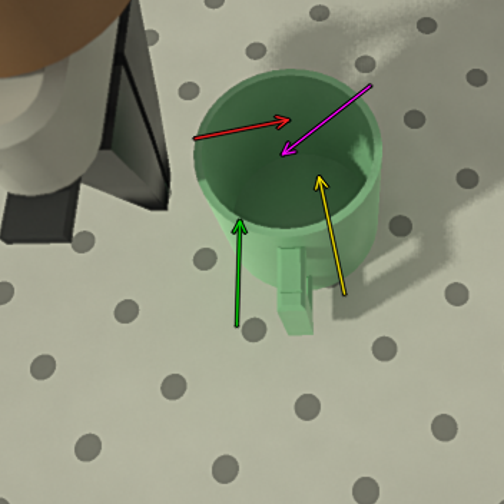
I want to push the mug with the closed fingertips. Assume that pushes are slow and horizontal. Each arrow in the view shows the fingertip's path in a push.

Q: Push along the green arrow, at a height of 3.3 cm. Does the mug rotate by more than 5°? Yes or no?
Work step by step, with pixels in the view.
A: The push goes from (236, 326) to (239, 220).
In the view, it goes mostly up.
The center of mass is at (297, 203).
The push's line passes left of the center of mass.
Pushing up, left of the center of mass, turns it clockwise.
Answer: Yes
